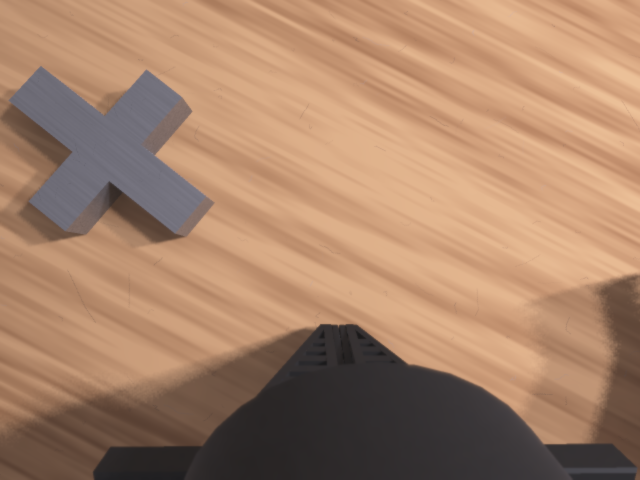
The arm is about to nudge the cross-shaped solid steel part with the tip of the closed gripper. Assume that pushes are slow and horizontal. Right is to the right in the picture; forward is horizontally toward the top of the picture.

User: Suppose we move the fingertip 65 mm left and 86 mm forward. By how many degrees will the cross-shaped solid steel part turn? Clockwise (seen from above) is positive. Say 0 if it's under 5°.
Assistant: -41

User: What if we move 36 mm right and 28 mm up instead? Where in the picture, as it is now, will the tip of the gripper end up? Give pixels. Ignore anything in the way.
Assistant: (477, 350)

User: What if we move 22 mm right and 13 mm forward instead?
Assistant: (400, 296)
